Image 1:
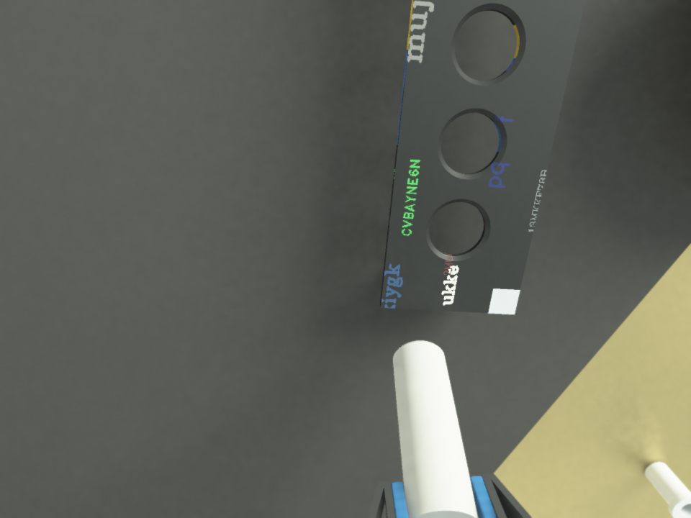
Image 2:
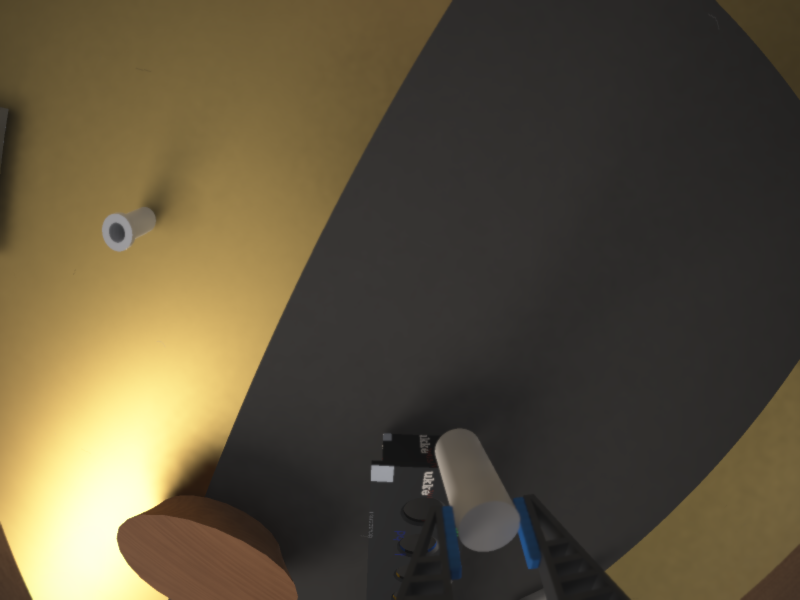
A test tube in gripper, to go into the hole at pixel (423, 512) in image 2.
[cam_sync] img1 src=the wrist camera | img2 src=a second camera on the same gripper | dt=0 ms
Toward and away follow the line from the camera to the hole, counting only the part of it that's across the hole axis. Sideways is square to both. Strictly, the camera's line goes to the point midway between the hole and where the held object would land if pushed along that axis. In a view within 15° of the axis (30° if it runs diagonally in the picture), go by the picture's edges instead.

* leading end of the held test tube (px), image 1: [418, 356]
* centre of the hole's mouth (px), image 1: [458, 230]
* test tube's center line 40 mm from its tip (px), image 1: [440, 510]
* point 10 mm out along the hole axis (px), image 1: [469, 243]
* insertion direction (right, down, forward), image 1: [-0.02, -0.35, 0.94]
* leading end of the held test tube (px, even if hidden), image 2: [457, 448]
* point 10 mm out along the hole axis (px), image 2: [425, 533]
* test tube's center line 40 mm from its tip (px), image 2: [486, 520]
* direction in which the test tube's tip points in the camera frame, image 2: [-0.05, -0.10, 0.99]
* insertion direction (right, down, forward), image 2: [-0.01, -0.38, 0.92]
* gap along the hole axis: 3.8 mm
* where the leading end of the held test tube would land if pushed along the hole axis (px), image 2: [455, 440]
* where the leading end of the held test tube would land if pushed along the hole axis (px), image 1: [415, 348]
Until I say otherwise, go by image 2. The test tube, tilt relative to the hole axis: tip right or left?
left
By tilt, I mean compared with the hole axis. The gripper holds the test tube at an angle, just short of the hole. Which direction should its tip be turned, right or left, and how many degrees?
Right, 4 degrees
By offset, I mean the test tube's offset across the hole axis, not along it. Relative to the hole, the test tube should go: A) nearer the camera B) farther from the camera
B
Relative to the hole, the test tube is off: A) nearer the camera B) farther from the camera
A
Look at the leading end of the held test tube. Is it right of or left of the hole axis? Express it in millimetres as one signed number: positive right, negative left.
13.3
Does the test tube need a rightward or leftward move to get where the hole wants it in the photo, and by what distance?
Leftward, 13.3 mm
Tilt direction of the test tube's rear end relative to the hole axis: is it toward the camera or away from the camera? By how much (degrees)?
toward, 16°
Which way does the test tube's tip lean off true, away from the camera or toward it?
Away
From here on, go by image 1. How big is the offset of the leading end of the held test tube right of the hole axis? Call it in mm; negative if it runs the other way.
-24.0
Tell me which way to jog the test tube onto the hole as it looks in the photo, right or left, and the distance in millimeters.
Right, 24.0 millimeters
